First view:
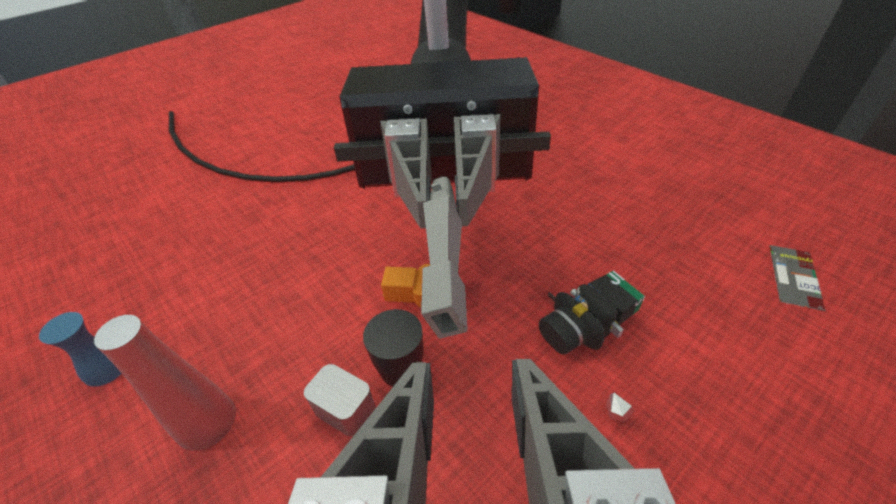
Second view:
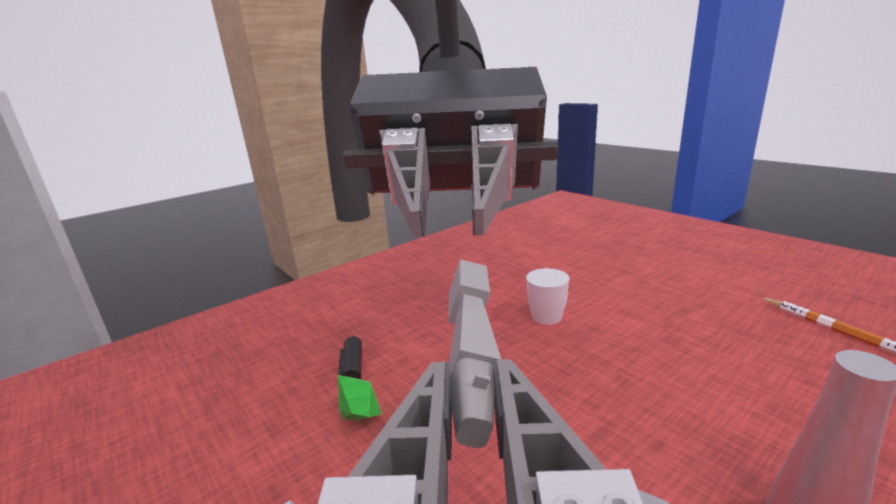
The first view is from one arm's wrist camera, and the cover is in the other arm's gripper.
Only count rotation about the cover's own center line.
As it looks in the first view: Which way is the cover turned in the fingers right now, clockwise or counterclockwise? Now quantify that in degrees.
counterclockwise, 19 degrees
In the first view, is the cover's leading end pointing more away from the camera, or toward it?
toward
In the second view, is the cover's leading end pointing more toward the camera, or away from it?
away
